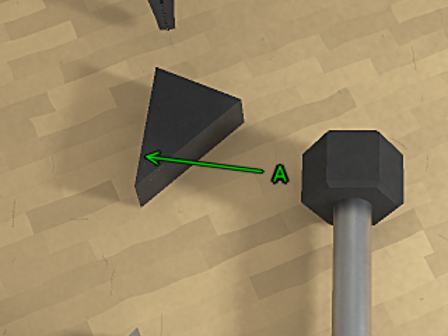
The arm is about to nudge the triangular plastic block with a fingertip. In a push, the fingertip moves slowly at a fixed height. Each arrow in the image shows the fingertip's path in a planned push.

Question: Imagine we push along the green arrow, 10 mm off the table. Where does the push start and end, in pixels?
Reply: From (261, 171) to (146, 156)

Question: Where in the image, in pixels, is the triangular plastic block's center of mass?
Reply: (180, 127)

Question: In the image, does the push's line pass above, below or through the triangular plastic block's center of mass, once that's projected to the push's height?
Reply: Below it

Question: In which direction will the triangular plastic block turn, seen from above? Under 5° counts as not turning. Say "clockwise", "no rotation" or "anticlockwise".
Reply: clockwise
